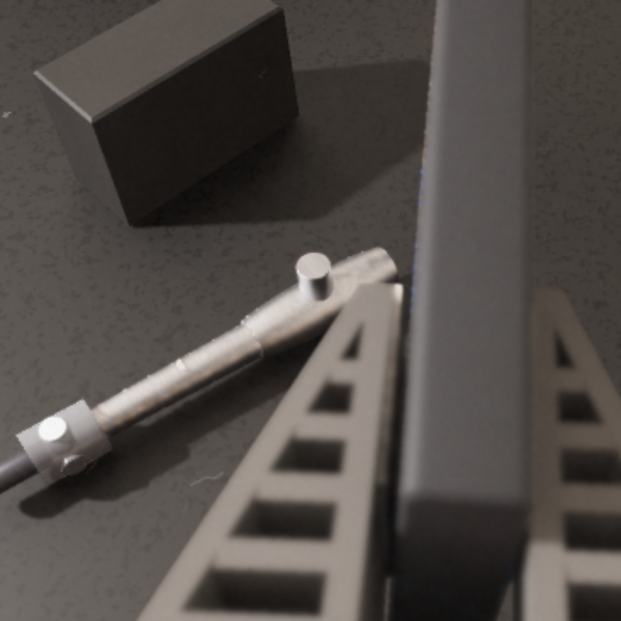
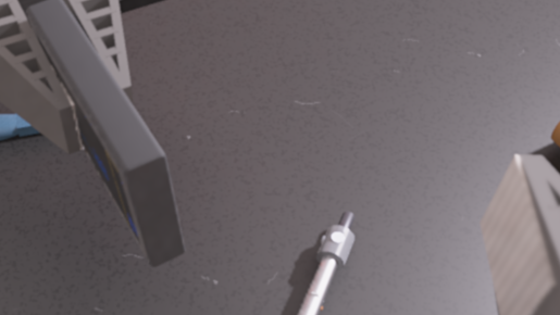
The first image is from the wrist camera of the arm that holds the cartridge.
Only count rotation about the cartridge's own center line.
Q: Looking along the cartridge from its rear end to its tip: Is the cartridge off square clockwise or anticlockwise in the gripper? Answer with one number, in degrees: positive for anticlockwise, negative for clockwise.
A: -5
